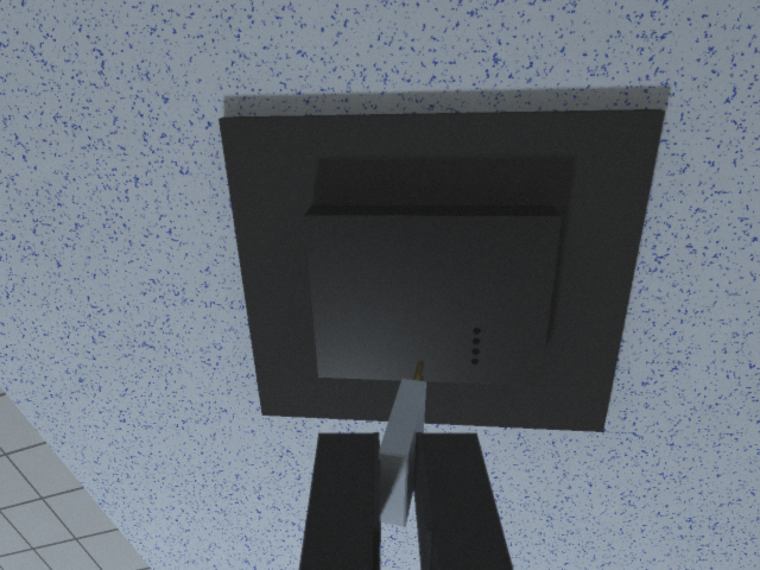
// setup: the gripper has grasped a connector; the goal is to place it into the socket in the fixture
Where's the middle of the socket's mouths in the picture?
(476, 346)

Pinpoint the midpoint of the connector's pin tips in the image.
(420, 384)

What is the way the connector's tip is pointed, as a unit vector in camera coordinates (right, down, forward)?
[0.23, -0.40, 0.89]

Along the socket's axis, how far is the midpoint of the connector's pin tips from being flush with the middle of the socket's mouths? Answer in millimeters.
45 mm

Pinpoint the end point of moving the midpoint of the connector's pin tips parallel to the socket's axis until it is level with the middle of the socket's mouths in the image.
(424, 291)

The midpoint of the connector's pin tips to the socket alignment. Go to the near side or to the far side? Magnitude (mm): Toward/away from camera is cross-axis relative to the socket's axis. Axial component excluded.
19 mm to the far side

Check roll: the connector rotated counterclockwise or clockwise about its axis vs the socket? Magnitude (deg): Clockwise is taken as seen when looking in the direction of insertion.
2 degrees clockwise

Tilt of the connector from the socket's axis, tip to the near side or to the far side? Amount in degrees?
1 degree to the far side

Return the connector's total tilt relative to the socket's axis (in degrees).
7
